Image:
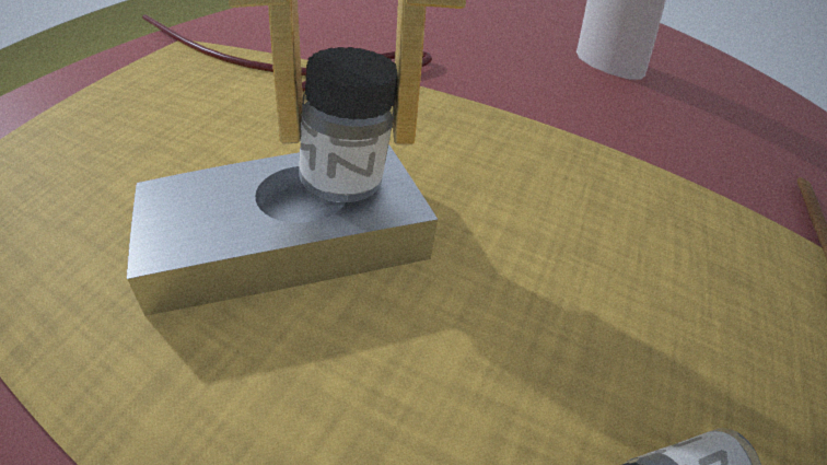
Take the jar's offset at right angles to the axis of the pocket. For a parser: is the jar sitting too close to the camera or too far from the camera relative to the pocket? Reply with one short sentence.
It is too far from the camera.

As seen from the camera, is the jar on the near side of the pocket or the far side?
far

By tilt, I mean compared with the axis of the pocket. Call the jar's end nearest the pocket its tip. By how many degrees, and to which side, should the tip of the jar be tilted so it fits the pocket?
5° to the right

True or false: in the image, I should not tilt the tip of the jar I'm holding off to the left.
True

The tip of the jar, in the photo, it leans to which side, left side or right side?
left

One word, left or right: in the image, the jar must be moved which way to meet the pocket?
left

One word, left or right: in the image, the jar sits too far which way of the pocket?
right

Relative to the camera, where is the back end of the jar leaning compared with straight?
Toward the camera

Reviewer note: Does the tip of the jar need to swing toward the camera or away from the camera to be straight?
The tip needs to swing 4° toward the camera.

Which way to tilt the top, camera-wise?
Away from the camera.
